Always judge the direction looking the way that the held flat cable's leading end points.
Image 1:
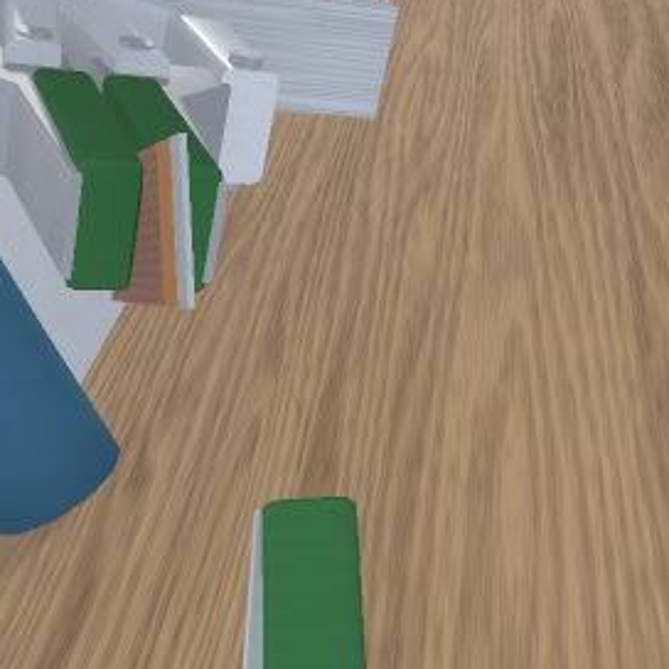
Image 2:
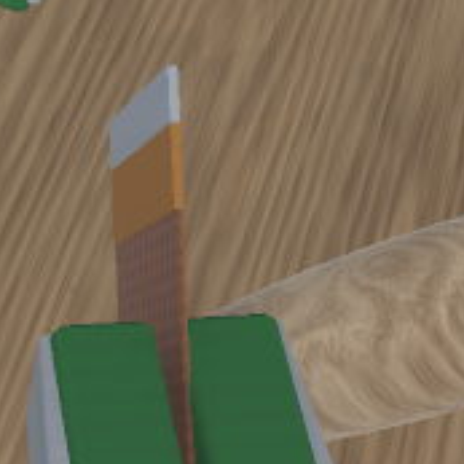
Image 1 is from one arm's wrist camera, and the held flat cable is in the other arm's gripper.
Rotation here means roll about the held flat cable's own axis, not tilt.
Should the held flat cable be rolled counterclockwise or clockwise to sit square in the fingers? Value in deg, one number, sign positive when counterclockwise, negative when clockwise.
4
